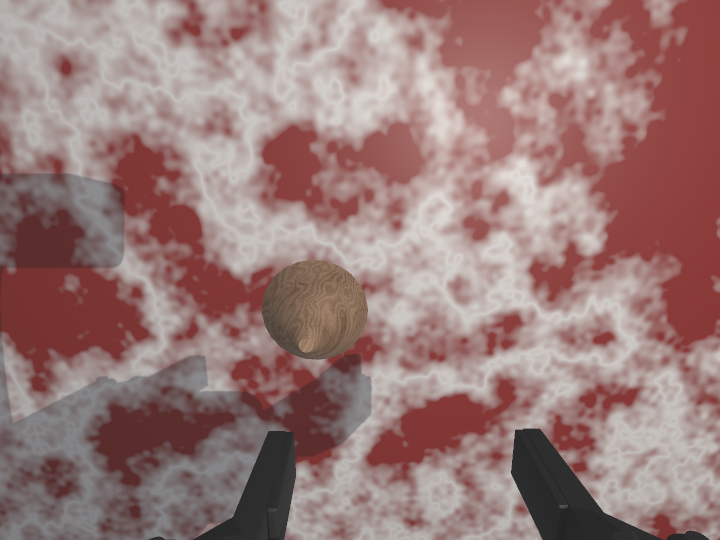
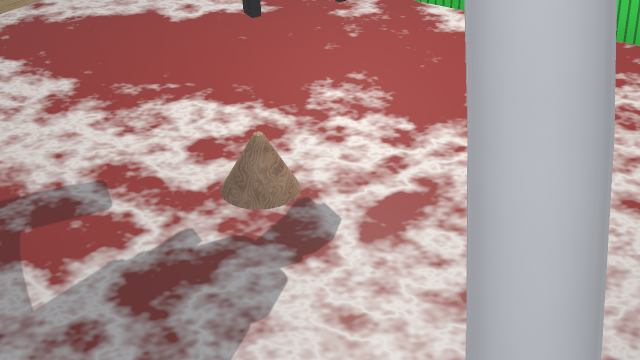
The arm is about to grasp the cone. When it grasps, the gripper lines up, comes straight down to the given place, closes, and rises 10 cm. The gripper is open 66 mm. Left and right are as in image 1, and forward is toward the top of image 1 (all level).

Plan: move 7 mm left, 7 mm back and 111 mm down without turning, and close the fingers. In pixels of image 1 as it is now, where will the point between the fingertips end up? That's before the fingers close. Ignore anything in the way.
(370, 330)

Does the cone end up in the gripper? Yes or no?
No

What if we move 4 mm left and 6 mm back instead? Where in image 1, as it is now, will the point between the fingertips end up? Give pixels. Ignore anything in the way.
(389, 468)

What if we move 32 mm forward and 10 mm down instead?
(403, 341)

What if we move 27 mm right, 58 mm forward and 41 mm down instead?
(471, 239)

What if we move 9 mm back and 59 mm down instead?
(389, 381)
